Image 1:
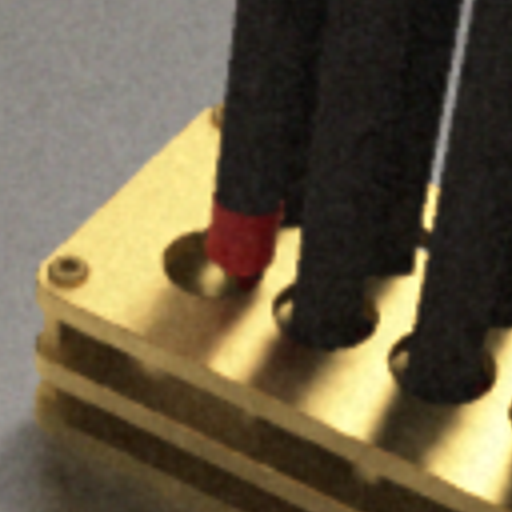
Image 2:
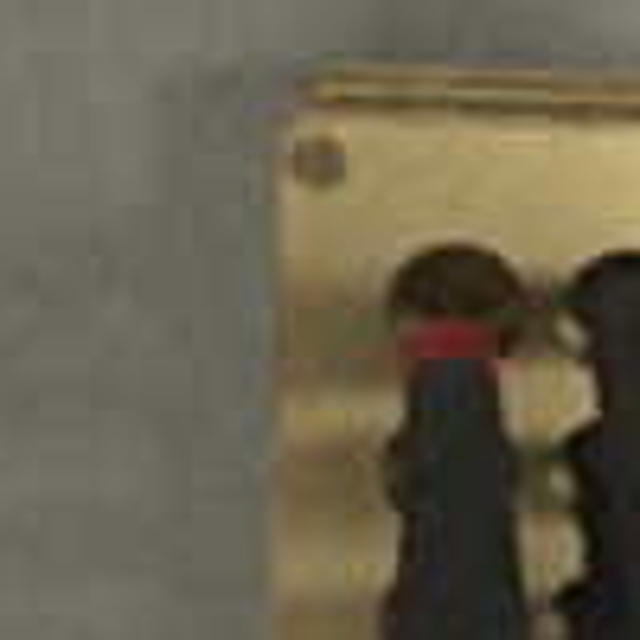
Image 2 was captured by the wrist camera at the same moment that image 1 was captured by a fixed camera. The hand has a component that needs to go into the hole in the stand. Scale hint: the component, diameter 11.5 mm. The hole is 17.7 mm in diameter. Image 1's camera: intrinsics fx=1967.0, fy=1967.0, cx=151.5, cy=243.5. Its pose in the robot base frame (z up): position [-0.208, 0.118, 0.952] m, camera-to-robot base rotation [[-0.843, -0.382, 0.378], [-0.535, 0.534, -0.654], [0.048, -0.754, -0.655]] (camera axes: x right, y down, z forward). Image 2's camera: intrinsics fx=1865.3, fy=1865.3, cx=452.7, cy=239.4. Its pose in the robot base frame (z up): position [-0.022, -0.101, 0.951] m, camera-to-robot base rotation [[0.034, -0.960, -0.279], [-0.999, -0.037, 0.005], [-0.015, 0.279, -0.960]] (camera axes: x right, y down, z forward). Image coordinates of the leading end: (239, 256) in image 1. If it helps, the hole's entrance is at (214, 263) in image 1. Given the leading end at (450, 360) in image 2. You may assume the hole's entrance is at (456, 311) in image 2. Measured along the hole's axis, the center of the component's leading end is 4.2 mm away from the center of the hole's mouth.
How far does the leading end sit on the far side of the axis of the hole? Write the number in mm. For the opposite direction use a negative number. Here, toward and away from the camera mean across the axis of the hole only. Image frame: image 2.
4.8
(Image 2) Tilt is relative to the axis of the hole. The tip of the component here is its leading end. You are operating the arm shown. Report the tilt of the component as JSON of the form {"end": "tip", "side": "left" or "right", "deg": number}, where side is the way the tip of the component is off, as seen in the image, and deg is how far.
{"end": "tip", "side": "left", "deg": 2}
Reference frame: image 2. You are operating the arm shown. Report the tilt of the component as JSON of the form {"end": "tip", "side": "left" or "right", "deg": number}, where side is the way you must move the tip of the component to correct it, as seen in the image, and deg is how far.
{"end": "tip", "side": "right", "deg": 2}
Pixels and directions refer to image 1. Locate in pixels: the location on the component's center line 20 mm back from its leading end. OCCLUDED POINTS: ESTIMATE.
(253, 160)
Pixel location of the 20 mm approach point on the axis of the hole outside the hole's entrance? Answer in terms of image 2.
(454, 367)
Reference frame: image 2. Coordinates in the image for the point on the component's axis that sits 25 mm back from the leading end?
(454, 442)
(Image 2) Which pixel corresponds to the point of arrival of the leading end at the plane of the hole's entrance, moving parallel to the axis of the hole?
(451, 348)
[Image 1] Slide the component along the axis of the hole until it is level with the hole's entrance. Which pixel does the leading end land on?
(237, 275)
